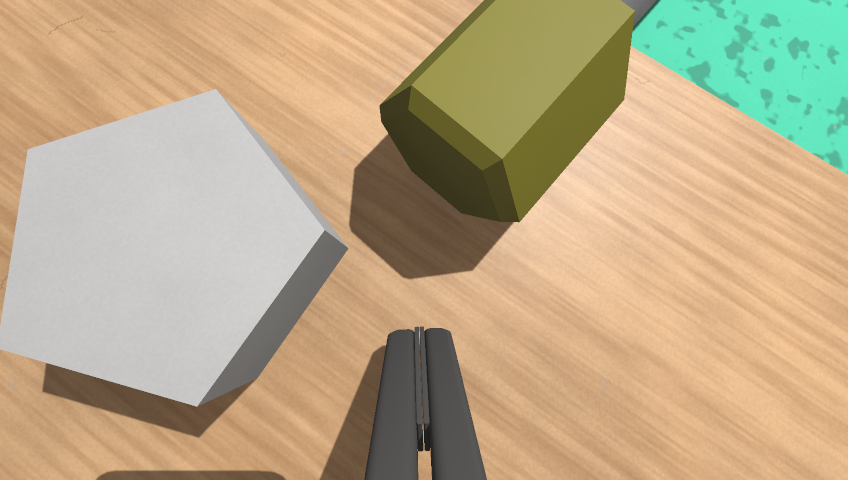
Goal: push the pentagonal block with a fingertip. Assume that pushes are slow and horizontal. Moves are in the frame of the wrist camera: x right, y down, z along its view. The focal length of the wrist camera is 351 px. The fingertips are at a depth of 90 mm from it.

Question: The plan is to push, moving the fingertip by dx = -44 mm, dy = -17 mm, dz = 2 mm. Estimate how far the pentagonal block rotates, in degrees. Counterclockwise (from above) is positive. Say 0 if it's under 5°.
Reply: 0

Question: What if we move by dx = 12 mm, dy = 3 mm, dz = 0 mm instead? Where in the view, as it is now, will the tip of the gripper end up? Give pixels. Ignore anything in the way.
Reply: (467, 350)
